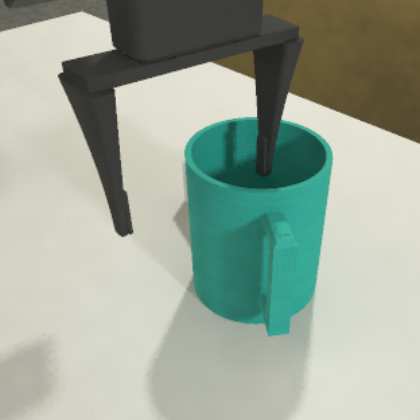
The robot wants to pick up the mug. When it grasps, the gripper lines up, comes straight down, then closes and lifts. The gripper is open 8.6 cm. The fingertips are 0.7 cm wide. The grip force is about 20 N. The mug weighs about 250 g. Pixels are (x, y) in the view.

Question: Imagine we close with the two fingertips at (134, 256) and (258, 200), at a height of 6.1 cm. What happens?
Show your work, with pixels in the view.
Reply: Way in: clear.
The fingers overlap it by 3.7 cm from their tips.
Width at the pads: 0.4 cm
Once gripped, the pads press on it head-on.
Weight: about 250 g
Center of mass: (258, 236), 3.7 cm horizontally from the middle of where it's gripped
The pads can hold that.
Answer: It's held firmly, and lifts cleanly.
